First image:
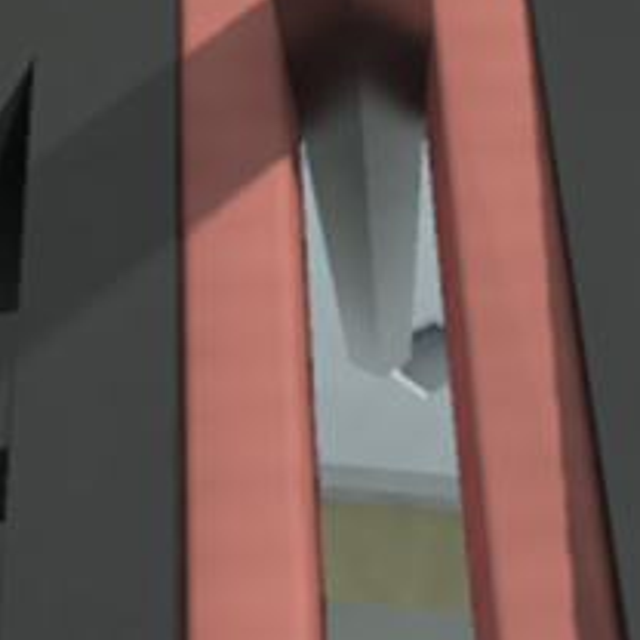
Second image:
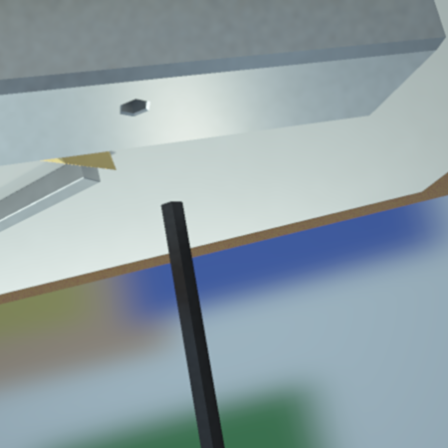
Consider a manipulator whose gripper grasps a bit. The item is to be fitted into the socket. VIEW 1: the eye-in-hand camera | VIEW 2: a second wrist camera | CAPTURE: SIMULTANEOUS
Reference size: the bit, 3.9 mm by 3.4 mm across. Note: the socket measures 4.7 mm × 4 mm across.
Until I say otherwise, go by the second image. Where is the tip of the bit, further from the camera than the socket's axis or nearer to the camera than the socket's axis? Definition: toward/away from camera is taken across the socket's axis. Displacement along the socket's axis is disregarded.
Nearer

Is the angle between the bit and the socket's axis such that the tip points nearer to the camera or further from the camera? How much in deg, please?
1° further
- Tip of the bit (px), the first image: (378, 344)
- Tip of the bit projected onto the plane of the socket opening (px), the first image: (399, 377)
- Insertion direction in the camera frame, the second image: [-0.24, -0.96, 0.12]
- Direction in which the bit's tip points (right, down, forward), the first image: [0.00, 0.12, 0.99]

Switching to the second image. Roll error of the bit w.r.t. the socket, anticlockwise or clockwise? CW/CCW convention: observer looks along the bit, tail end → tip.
Anticlockwise
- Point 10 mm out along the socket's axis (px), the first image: (421, 336)
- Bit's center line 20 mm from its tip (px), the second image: (193, 334)
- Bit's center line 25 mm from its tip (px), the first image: (373, 272)
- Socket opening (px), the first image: (430, 356)
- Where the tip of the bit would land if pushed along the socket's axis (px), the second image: (147, 101)
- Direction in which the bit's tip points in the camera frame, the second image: [-0.17, -0.98, 0.13]
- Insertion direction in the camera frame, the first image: [0.07, 0.12, 0.99]
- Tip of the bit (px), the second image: (171, 204)
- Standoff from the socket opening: 17.1 mm
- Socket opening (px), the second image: (134, 108)
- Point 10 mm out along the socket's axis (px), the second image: (148, 166)

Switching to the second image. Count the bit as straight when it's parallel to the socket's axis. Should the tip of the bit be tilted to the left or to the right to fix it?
The tip should be tilted to the left.

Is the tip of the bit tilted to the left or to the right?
The tip is tilted to the right.
